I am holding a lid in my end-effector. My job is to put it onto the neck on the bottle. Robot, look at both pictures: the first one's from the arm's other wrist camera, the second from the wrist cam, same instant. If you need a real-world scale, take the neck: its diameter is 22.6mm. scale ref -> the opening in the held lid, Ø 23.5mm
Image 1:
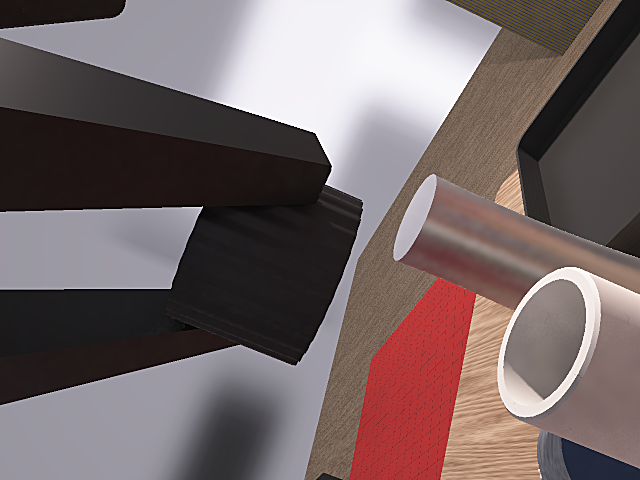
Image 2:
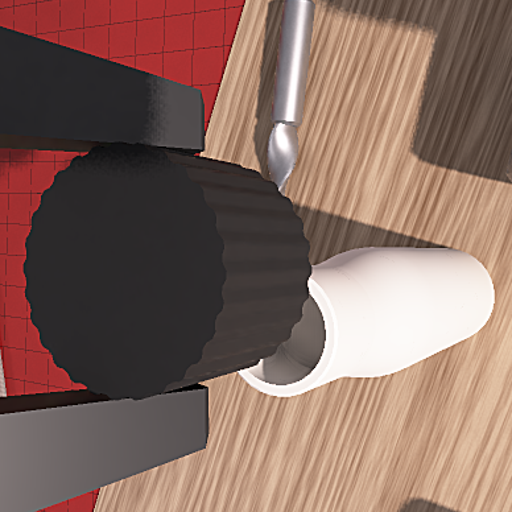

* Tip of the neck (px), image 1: (540, 340)
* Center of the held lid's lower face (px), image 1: (326, 281)
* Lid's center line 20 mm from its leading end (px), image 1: (207, 232)
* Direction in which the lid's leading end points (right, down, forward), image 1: [0.92, 0.39, 0.10]
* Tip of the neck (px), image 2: (276, 331)
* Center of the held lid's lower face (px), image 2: (216, 267)
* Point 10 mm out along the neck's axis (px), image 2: (248, 337)
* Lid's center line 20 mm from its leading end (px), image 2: (117, 271)
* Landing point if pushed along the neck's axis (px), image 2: (309, 264)
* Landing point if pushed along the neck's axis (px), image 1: (492, 350)
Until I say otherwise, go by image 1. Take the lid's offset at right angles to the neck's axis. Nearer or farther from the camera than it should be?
farther
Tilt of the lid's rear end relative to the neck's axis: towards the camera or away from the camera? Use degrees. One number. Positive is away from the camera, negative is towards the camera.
0
